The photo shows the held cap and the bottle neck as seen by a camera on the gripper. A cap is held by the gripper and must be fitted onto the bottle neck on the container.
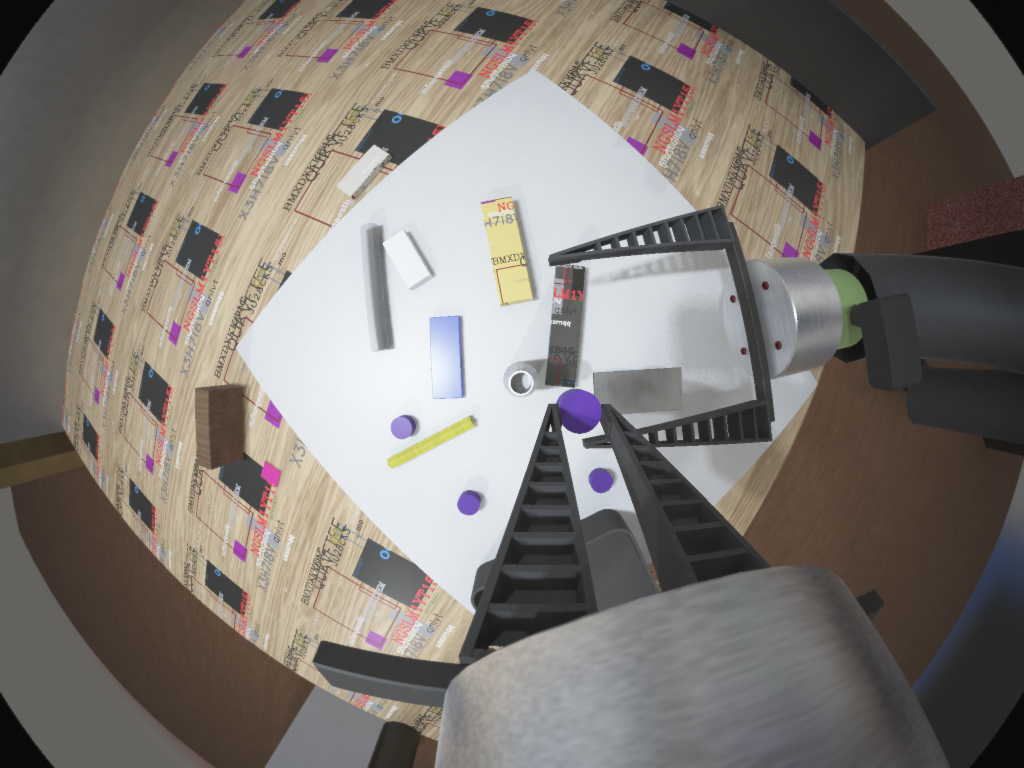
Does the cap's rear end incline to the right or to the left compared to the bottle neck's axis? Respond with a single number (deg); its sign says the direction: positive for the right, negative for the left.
2
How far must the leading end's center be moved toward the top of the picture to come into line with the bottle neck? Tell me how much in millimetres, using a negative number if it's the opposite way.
8.9
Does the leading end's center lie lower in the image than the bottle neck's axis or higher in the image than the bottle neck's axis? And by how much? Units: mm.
8.9 mm lower
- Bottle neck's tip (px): [521, 383]
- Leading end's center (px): [575, 408]
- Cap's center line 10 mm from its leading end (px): [579, 411]
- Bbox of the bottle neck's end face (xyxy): [508, 370, 534, 396]
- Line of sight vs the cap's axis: 13 degrees
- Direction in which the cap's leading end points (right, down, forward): [-0.02, -0.05, 1.00]
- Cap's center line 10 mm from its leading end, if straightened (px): [578, 411]
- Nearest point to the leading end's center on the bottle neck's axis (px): [521, 388]
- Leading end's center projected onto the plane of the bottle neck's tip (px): [564, 399]
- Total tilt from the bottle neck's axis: 3 degrees
